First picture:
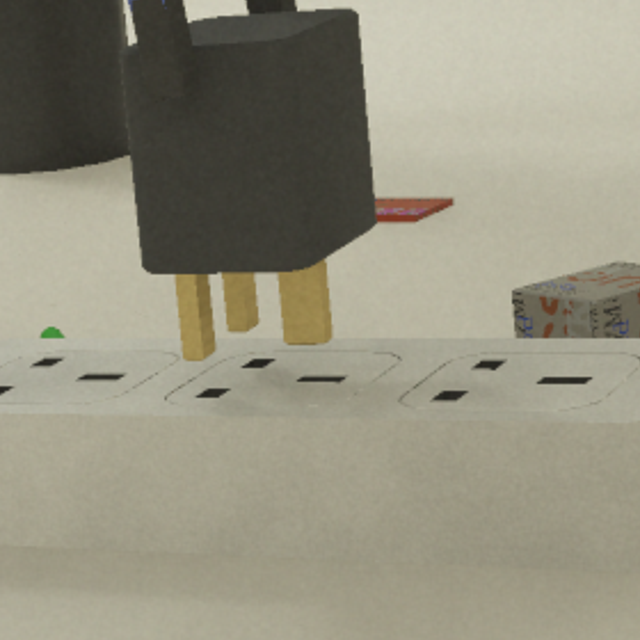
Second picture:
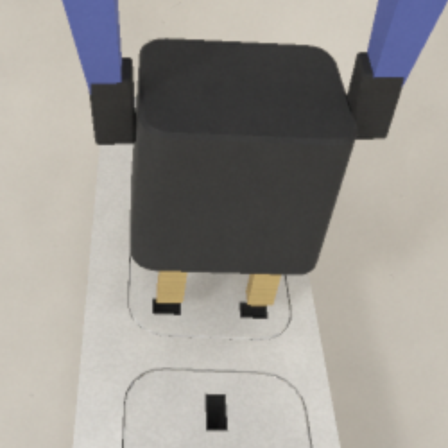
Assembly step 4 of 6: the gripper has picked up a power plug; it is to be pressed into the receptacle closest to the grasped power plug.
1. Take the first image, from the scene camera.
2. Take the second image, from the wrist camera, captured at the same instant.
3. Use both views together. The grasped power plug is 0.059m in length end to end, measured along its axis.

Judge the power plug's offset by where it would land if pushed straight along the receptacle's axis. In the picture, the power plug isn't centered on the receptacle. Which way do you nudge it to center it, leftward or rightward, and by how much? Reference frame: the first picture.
Rightward, 1.8 mm

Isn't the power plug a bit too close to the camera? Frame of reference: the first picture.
No
